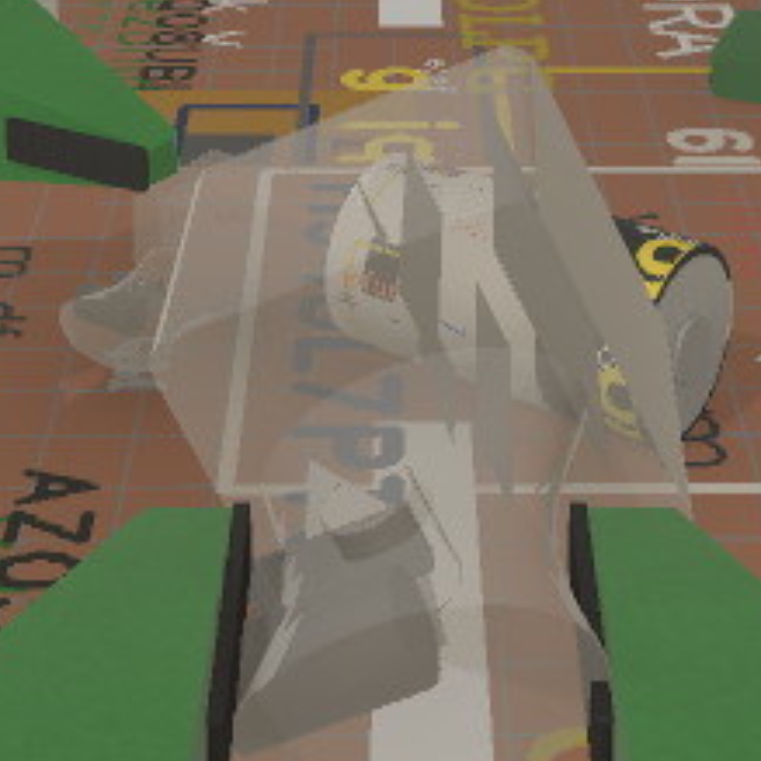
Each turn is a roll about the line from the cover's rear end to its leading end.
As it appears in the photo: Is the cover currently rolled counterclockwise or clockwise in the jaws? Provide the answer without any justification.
Counterclockwise

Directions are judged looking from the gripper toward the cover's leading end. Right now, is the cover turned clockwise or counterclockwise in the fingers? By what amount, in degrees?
Counterclockwise, 25°
